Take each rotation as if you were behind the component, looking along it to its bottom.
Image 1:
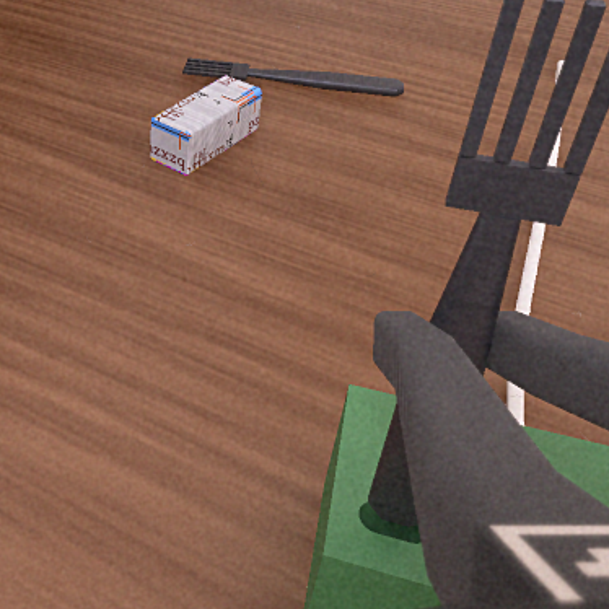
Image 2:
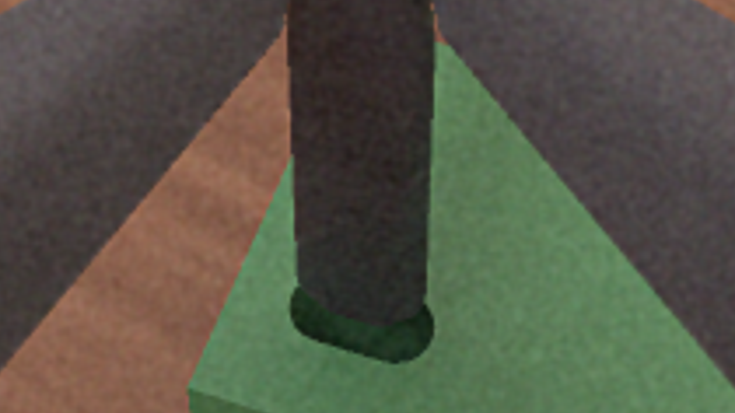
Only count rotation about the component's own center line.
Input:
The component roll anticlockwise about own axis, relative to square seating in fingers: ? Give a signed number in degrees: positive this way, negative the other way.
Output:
-19
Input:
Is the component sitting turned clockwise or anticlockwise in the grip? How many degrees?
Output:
clockwise, 19°
